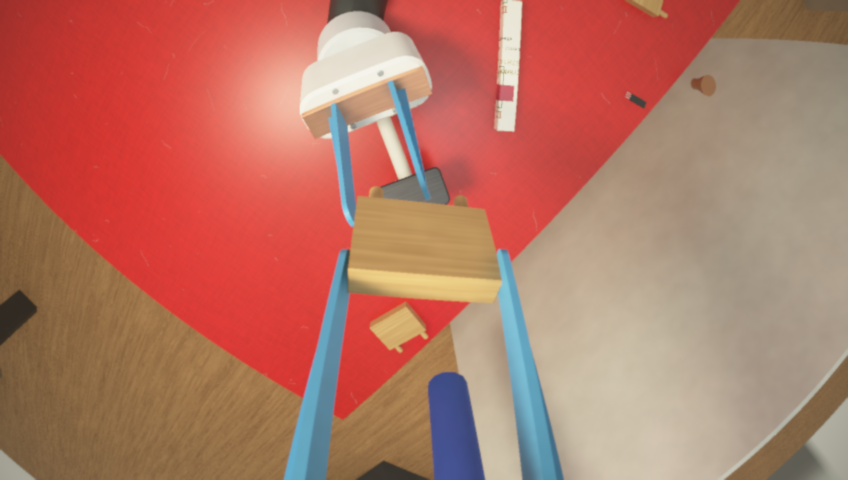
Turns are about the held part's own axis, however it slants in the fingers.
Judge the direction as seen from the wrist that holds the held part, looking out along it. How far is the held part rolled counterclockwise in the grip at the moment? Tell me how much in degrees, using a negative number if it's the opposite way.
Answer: -9.5
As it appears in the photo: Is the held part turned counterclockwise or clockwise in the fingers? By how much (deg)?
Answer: clockwise, 9.5°
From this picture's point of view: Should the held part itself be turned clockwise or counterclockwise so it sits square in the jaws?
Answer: counterclockwise
